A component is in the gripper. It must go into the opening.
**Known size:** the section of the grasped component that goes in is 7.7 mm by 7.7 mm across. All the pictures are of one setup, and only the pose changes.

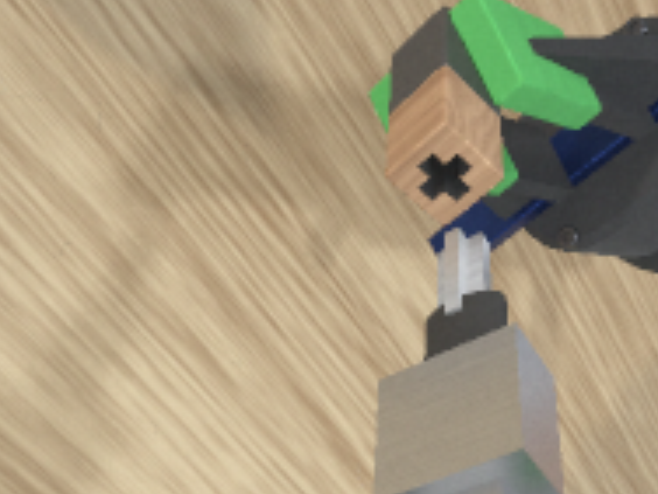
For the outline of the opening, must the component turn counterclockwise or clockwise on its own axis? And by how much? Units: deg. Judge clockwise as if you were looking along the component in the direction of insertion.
counterclockwise, 14°
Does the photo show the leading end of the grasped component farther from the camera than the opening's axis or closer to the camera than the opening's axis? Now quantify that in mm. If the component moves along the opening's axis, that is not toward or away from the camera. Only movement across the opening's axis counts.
farther, 5.1 mm
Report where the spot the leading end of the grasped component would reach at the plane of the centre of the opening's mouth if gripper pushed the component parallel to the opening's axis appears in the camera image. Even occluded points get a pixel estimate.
(463, 205)

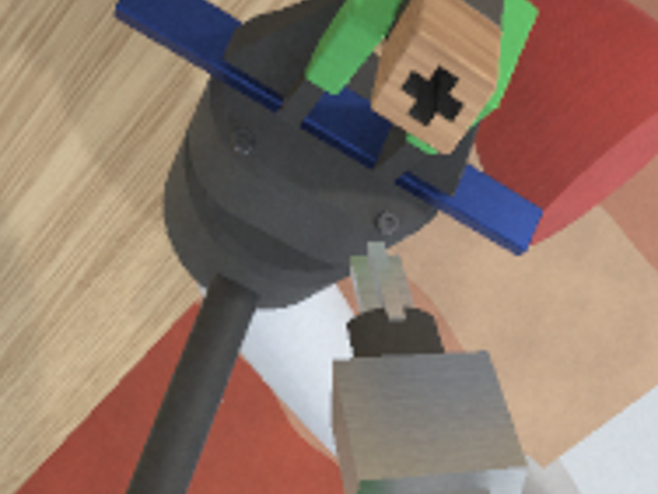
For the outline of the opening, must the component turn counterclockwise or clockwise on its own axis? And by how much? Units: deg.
clockwise, 26°
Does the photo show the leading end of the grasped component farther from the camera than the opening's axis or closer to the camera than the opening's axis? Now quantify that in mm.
farther, 23.9 mm
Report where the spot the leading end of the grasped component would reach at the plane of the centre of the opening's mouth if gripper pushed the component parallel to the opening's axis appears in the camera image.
(380, 230)

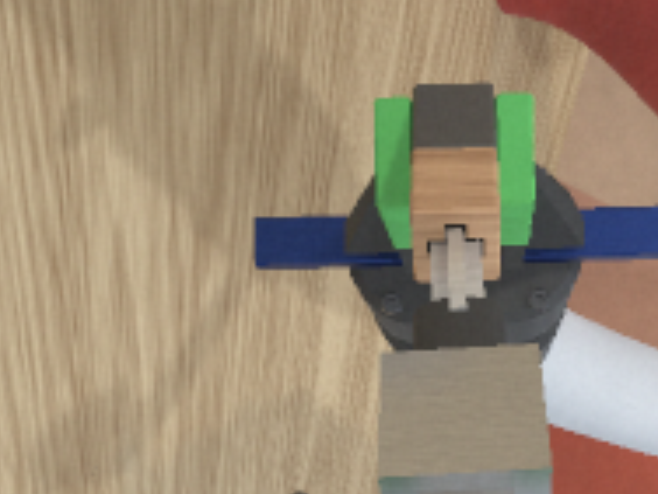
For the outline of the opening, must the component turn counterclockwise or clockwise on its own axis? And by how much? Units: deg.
clockwise, 2°
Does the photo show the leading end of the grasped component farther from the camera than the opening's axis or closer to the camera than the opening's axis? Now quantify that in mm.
closer, 0.2 mm
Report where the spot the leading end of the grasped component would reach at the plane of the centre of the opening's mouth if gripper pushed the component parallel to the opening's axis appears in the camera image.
(456, 247)

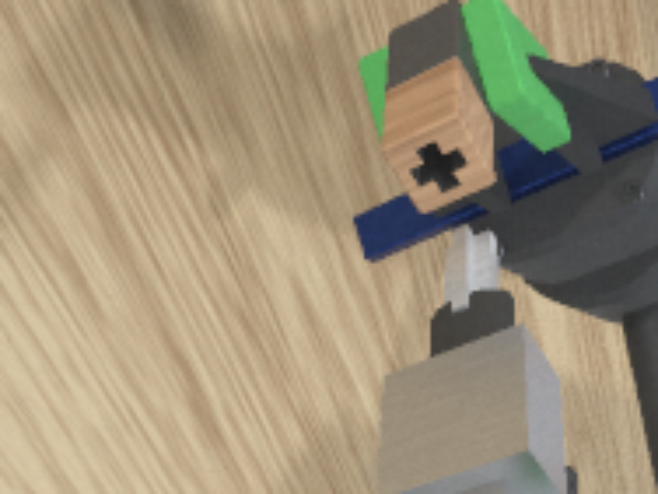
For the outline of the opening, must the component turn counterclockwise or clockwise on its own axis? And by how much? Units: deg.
clockwise, 1°
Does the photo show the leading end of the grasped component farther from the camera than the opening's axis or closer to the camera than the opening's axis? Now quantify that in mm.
farther, 5.1 mm
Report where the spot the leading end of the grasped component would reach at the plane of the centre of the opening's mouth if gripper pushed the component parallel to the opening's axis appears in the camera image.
(470, 195)

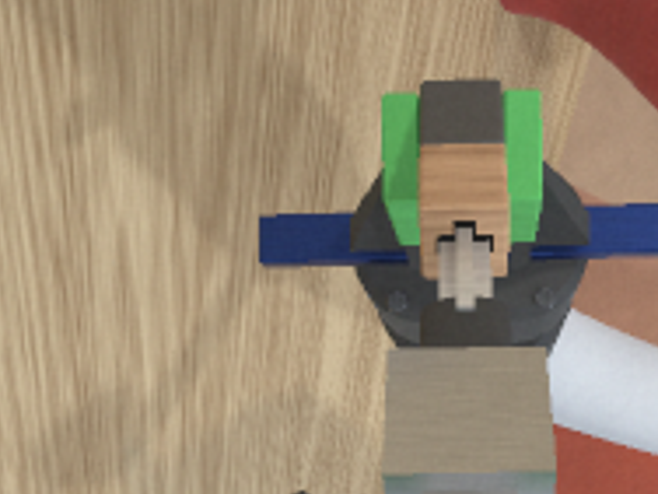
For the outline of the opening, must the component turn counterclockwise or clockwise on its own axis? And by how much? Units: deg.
0°
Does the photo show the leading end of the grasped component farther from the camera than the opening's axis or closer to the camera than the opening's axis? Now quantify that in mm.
farther, 0.5 mm
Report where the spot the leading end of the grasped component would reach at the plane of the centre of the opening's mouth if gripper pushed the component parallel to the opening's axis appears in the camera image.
(464, 246)

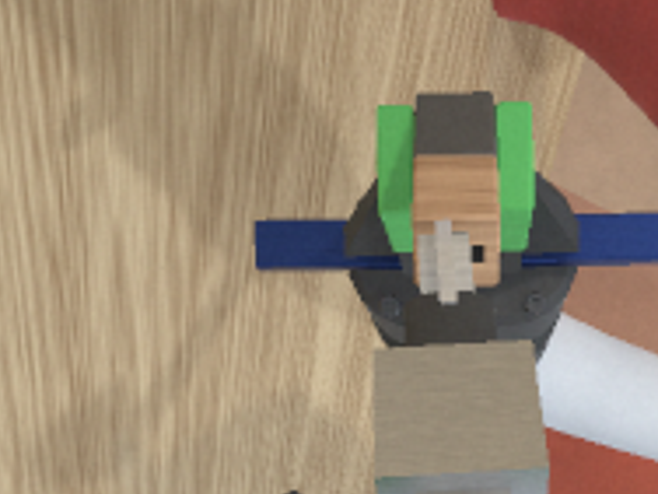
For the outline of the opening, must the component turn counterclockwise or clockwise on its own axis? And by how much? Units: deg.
clockwise, 1°
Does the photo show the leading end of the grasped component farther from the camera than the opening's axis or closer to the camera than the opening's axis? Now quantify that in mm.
closer, 4.6 mm
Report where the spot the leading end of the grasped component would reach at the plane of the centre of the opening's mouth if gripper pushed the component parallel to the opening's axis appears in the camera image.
(443, 229)

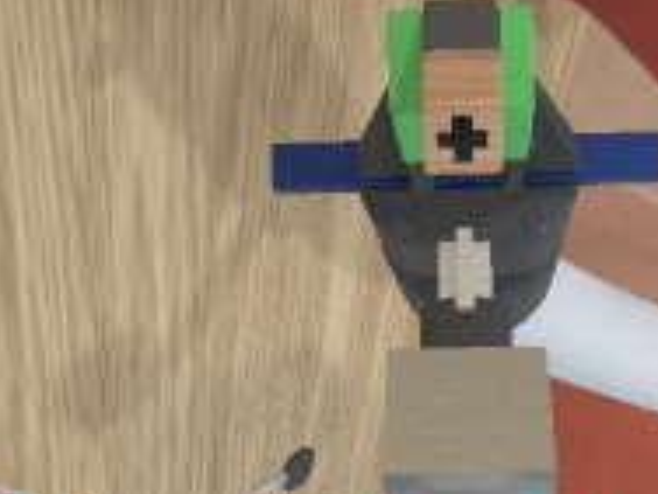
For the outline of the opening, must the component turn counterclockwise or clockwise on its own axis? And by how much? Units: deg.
0°
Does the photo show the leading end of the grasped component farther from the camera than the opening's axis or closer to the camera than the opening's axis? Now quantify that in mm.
0.0 mm
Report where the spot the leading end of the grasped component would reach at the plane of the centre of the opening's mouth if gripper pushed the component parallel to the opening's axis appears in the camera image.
(462, 140)

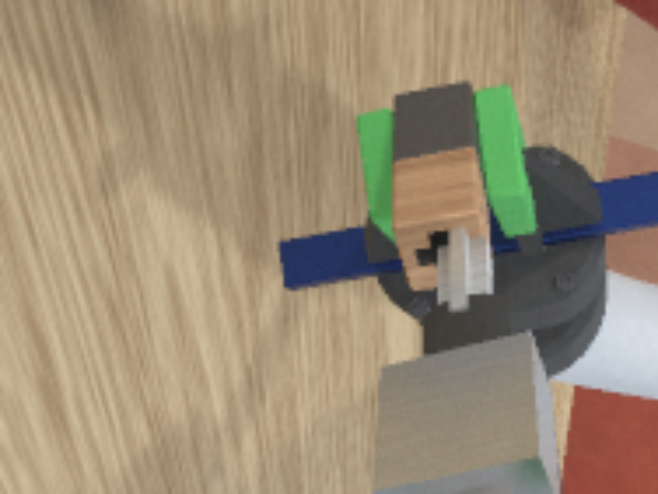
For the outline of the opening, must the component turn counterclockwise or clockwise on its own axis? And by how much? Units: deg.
clockwise, 7°
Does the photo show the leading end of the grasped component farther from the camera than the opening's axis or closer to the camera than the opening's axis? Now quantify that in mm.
closer, 1.8 mm
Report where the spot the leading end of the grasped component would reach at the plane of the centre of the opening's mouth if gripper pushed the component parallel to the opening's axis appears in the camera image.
(464, 243)
